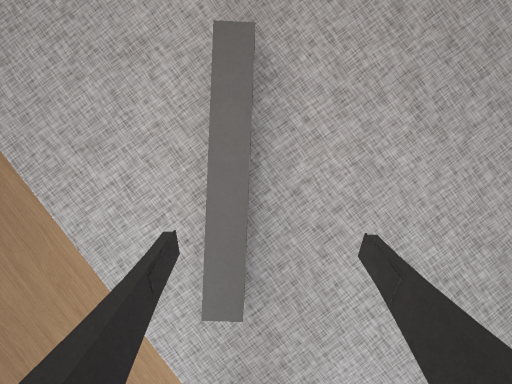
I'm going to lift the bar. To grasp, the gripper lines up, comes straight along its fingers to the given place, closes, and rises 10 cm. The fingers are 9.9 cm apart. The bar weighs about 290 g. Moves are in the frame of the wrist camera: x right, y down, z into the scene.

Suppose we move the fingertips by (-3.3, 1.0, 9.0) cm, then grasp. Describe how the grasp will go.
It's held firmly, and lifts cleanly.

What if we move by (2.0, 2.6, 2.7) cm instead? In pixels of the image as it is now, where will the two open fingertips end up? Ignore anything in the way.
(222, 271) and (369, 273)

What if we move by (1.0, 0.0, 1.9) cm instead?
(205, 234) and (360, 237)

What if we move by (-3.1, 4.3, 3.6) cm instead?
(153, 290) and (292, 292)

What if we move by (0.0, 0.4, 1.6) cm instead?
(187, 242) and (347, 244)
